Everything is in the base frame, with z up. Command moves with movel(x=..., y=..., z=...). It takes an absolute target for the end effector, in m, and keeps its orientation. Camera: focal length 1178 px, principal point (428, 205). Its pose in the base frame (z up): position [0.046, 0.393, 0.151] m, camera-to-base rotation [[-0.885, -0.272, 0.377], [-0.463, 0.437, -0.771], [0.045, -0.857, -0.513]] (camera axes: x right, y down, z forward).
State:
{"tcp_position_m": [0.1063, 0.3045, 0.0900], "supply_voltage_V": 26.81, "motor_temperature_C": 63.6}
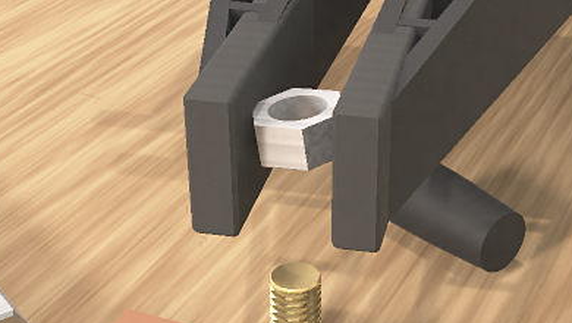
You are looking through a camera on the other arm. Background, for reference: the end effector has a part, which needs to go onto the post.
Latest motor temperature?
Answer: 63.6 C

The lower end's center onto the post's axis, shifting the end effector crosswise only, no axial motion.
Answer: movel(x=0.1049, y=0.3088, z=0.0900)
